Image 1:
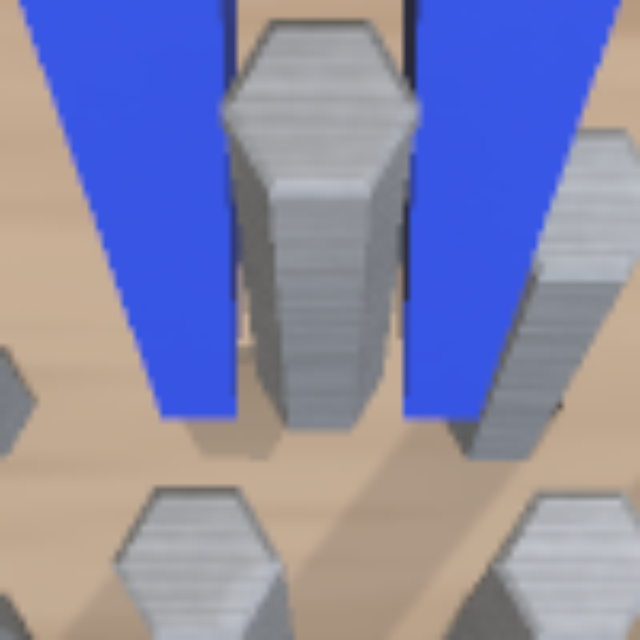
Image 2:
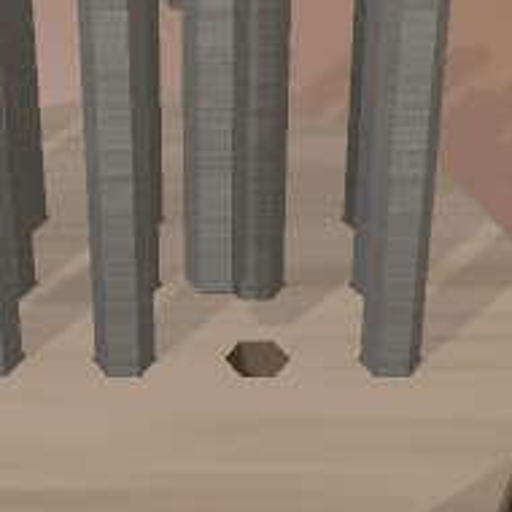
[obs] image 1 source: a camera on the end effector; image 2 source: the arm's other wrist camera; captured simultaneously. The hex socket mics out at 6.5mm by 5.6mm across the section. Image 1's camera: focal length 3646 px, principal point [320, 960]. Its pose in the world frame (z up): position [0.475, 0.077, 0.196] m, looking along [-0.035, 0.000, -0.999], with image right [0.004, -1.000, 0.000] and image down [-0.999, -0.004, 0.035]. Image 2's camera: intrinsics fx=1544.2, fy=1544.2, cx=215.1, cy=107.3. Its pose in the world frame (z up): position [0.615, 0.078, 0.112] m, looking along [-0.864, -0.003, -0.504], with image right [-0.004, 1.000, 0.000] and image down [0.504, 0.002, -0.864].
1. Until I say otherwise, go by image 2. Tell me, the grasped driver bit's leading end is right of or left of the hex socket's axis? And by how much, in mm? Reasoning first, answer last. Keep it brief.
Bottom at [215, 279], hex socket at [257, 358]
Gap along the axis ≈ 9.7 mm
Pushed straight in, it lands at [215, 358]
Its miss has a component of 42.1 px left
Scale that way ≈ 10.17 px/mm
Offset = 42.1 / 10.17 = 4.1 mm
Final answer: 4.1 mm left
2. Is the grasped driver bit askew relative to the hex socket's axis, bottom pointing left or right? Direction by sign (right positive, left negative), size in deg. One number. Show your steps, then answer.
Bottom at [215, 279]
20 mm back along its center line: [215, 96]
If it were straight, that would be at [215, 96]
The difference has a component of 0.0 px left
At about 11.28 px/mm, that's 0.0 / 11.28 = 0.0 mm
Its upper end leans asin(0.0 / 20) = 0° that way
Final answer: 0
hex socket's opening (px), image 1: [236, 402]
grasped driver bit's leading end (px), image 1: [320, 378]
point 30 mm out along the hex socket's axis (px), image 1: [219, 316]
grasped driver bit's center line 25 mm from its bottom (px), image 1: [320, 301]
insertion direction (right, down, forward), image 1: [0.00, -0.04, 1.00]
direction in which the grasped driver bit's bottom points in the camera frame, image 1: [0.00, -0.04, 1.00]
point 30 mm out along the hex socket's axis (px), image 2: [262, 93]
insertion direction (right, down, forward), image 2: [0.00, 0.86, 0.50]
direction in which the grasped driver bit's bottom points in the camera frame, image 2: [0.00, 0.86, 0.50]
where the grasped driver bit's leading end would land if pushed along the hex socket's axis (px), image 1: [320, 402]
